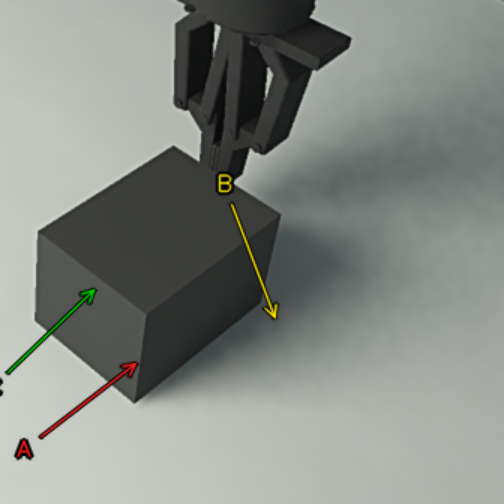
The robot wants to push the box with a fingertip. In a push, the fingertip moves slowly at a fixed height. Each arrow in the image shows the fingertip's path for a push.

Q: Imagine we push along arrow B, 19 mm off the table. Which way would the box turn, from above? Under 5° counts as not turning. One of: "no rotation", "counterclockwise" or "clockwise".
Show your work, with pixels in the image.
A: The push goes from (231, 204) to (274, 317).
In the image, it goes mostly down.
The center of mass is at (154, 268). Projected to the push's height, it's at (153, 282).
The push's line passes right of the center of mass.
Pushing down, right of the center of mass, turns it clockwise.
Answer: clockwise
